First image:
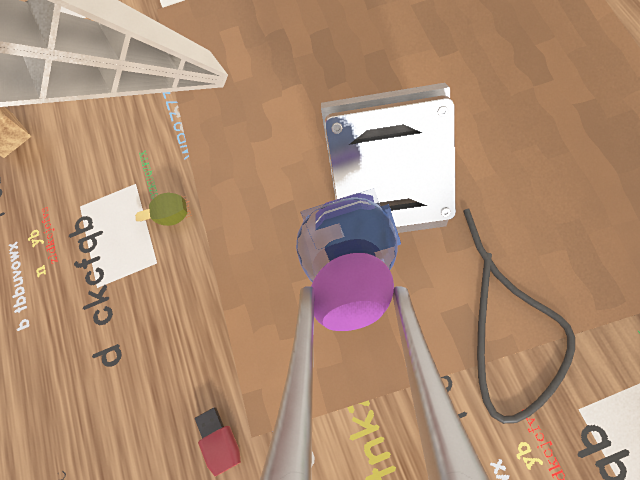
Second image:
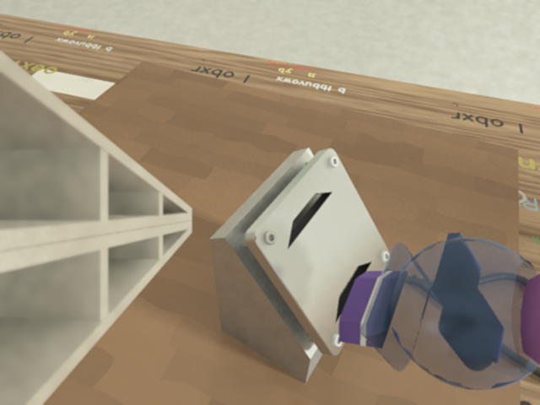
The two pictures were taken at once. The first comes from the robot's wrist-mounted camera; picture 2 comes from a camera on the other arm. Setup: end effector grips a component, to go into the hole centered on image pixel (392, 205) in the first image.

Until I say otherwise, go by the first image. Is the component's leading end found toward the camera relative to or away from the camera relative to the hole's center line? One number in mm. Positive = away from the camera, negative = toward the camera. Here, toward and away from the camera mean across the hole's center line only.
-19.3

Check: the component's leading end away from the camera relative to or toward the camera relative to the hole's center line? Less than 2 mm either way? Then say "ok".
toward

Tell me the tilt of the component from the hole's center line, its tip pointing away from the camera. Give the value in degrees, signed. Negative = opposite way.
0

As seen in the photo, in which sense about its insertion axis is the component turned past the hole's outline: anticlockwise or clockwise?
anticlockwise
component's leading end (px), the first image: (342, 200)
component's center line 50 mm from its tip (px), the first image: (348, 261)
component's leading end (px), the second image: (350, 301)
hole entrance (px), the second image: (351, 285)
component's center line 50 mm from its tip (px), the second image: (511, 313)
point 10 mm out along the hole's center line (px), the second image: (371, 286)
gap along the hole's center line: 21.8 mm
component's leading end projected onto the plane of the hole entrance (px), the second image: (302, 297)
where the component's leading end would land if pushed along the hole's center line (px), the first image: (340, 181)

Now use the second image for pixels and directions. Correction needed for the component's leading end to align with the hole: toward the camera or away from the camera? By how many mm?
away, 29.7 mm

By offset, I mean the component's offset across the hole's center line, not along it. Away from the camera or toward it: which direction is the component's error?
Toward the camera.
